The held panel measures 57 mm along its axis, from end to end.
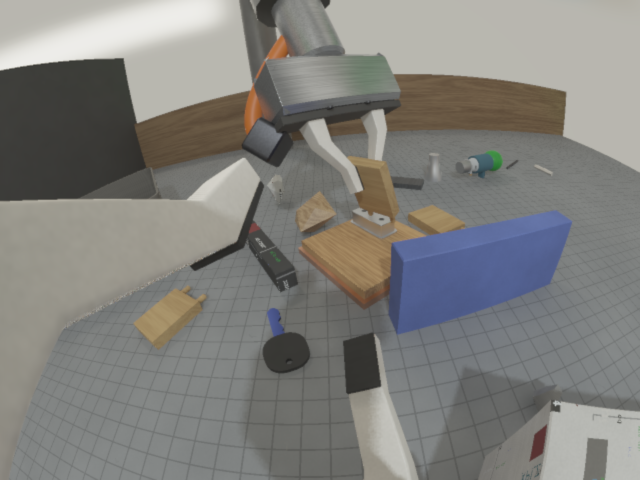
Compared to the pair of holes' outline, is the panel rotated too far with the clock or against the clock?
against
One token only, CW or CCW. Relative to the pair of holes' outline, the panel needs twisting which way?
CW
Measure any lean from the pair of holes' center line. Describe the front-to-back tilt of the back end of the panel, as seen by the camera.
Leaning toward the camera
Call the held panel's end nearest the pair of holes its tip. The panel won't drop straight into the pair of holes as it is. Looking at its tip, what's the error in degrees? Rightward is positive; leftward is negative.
+12.6°
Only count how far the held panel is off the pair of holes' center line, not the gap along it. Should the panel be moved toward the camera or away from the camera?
away from the camera
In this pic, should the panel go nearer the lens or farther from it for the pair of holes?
Farther
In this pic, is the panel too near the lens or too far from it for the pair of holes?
Too near
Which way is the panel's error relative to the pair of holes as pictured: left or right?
Right
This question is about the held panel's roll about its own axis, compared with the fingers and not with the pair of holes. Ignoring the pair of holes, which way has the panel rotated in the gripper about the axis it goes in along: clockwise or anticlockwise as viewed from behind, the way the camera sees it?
anticlockwise
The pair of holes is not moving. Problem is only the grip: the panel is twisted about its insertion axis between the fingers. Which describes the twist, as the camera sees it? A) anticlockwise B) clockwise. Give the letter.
A
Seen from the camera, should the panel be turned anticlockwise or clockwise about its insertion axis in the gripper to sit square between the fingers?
Clockwise
